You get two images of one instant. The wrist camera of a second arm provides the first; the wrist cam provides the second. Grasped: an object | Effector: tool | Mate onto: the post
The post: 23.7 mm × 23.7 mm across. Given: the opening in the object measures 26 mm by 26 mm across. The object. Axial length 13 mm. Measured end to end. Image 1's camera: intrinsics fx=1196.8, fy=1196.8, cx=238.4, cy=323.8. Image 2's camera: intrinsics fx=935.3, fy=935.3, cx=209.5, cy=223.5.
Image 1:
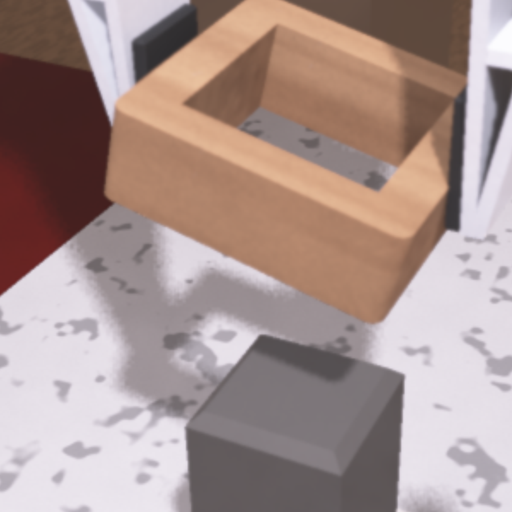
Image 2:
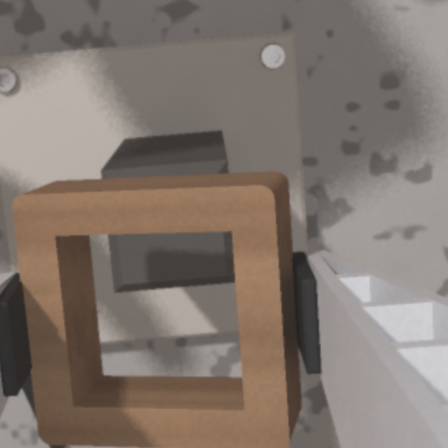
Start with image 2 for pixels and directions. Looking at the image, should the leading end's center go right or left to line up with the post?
Left
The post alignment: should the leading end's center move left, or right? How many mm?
Left, 1.7 mm
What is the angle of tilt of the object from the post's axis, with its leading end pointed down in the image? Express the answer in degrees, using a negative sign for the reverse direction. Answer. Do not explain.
-0.3
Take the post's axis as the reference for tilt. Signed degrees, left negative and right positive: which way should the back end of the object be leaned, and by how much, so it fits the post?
+13.7°
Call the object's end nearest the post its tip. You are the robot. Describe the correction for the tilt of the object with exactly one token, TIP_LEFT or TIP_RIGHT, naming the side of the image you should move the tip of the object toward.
TIP_LEFT
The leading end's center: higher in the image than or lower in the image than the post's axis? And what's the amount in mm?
Lower, 4.6 mm
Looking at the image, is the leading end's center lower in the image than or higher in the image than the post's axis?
Lower
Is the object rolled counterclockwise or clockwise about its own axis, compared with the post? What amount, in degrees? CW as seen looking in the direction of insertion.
Clockwise, 0.6 degrees
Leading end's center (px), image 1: (302, 186)
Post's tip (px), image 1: (297, 389)
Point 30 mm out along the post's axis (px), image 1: (295, 205)
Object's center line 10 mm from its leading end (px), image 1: (318, 122)
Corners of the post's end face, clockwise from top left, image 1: (265, 334), (387, 367), (333, 451), (203, 411)
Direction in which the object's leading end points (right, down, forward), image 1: [-0.17, 0.72, 0.67]
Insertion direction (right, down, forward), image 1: [0.04, 0.81, 0.59]
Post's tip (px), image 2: (169, 229)
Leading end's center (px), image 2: (174, 297)
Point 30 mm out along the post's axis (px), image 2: (163, 268)
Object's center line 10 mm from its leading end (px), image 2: (155, 316)
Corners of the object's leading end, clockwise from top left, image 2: (46, 180), (288, 170), (302, 415), (71, 410)
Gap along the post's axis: 30.0 mm
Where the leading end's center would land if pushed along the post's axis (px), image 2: (178, 253)
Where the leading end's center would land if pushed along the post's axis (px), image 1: (302, 368)
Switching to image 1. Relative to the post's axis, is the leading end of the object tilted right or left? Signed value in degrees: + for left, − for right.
+12.0
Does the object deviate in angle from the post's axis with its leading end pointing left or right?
Left
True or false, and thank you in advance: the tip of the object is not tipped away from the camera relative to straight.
False
